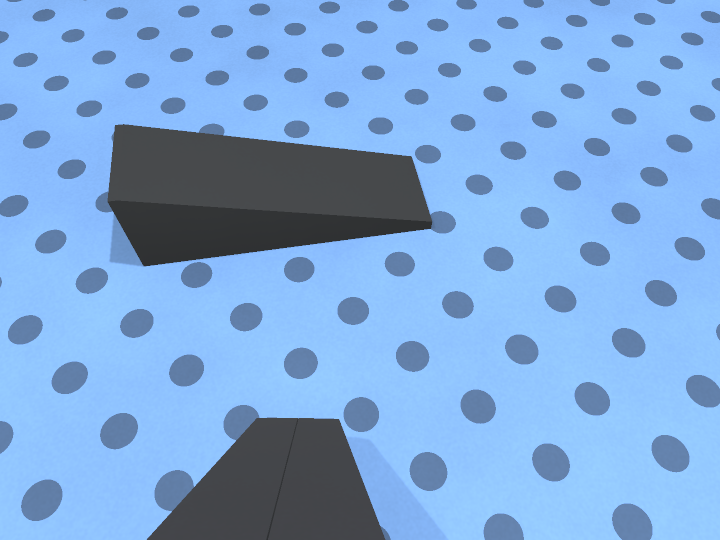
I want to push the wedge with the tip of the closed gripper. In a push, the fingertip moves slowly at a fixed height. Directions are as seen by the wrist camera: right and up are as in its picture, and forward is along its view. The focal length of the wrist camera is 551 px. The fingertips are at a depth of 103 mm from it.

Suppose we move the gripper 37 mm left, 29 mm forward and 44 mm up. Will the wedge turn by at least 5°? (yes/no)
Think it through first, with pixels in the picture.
The push goes from [298, 426] to [155, 205].
In the picture, it goes mostly up.
The center of mass is at [245, 194]. Projected to the push's height, it's at [243, 185].
The push's line passes left of the center of mass.
Pushing up, left of the center of mass, turns it clockwise.
Answer: yes
